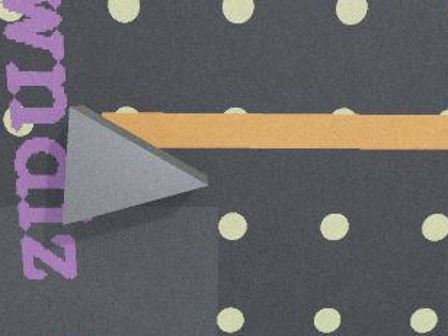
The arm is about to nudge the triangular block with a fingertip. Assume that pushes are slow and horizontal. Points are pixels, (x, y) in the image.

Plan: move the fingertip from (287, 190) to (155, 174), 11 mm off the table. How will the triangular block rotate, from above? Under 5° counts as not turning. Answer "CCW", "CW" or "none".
none
